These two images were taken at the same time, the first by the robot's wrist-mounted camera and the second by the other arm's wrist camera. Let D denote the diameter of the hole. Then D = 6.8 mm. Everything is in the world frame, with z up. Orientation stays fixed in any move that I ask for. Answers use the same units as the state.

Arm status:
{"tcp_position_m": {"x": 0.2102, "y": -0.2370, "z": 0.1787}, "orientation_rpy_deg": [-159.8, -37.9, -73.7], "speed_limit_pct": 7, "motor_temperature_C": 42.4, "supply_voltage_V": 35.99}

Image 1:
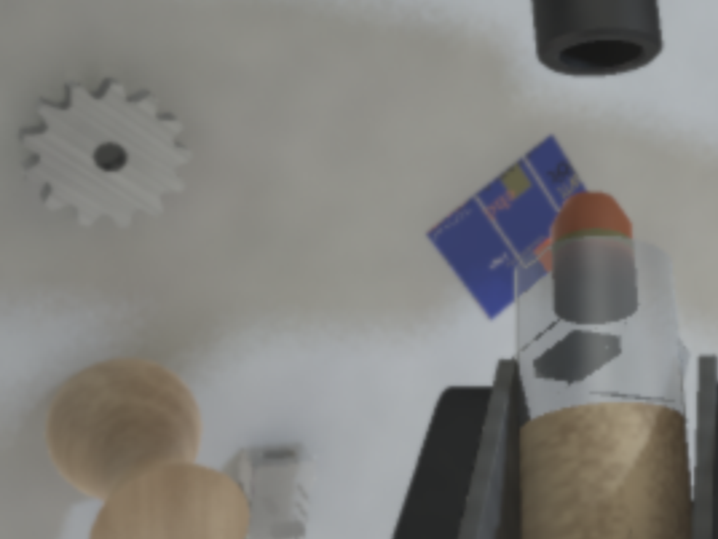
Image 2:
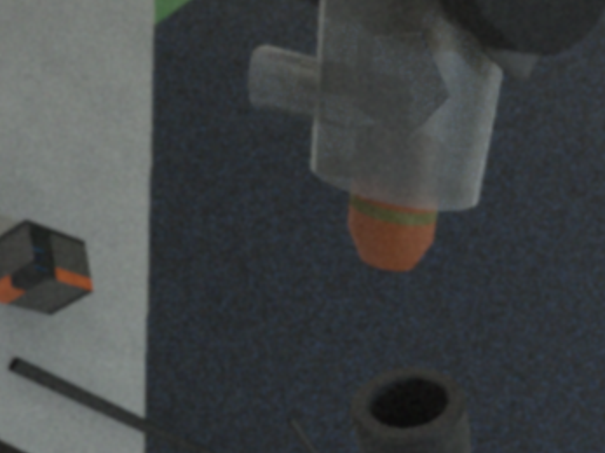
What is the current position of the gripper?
{"x": 0.2102, "y": -0.2370, "z": 0.1787}
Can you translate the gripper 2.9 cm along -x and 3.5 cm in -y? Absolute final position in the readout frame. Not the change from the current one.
{"x": 0.1812, "y": -0.2720, "z": 0.1787}
